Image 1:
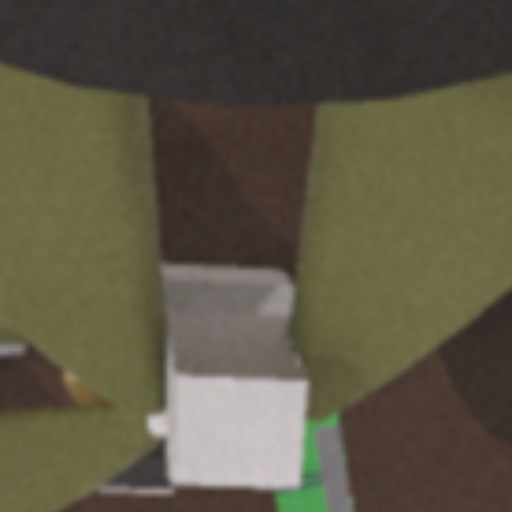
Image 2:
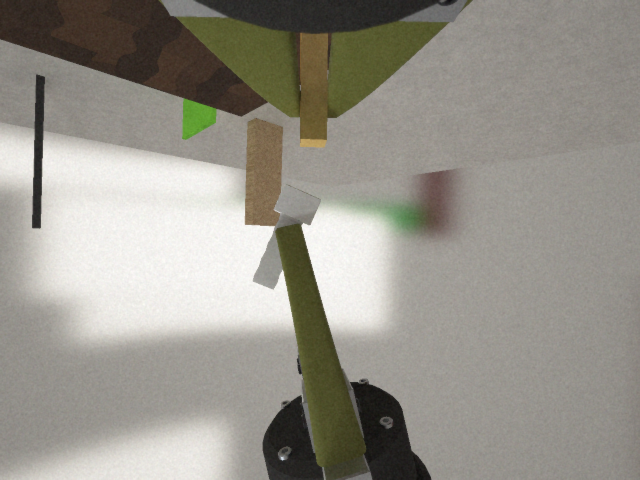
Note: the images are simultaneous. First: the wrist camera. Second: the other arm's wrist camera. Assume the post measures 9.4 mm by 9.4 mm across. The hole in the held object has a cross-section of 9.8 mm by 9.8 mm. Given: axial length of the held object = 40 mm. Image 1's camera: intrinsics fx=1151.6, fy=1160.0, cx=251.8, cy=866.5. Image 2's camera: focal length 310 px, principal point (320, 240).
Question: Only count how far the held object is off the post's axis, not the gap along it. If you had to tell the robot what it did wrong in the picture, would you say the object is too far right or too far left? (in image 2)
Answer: I'd say it's too far left.
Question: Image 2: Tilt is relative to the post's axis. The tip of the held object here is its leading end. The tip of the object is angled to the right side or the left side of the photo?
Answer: It is angled to the right side.
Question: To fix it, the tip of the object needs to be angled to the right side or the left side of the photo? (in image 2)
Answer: It needs to be angled to the left side.
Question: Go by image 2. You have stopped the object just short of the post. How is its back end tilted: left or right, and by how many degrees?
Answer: Left, 23°
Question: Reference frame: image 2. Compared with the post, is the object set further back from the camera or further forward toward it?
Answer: Further back
